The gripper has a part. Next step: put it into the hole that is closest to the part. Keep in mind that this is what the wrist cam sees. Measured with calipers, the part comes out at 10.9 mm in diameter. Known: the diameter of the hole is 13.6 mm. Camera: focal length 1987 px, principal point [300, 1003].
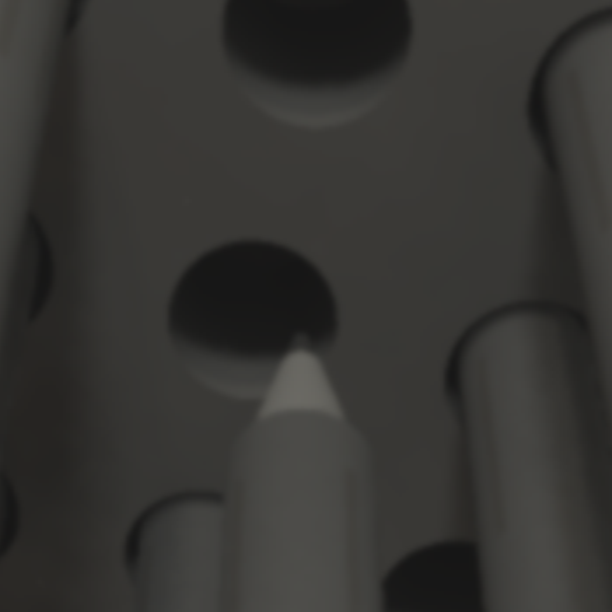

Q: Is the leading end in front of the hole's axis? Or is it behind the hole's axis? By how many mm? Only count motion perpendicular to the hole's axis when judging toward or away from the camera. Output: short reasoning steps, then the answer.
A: Leading end at [300, 339], hole at [253, 321]
Gap along the axis ≈ 3.4 mm
Pushed straight in, it lands at [300, 318]
Its miss has a component of 5.0 px toward the viewer
Scale that way ≈ 11.74 px/mm
Offset = 5.0 / 11.74 = 0.4 mm
=> 0.4 mm in front
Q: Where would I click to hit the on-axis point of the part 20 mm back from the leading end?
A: [300, 480]
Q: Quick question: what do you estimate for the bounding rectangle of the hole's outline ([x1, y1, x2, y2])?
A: [167, 240, 337, 398]
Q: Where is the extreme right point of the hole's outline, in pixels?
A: [338, 323]
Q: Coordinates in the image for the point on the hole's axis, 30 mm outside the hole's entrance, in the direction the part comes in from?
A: [245, 536]
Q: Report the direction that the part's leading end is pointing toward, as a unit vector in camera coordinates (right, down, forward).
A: [0.00, -0.73, 0.68]
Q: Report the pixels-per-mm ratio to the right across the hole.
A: 12.6
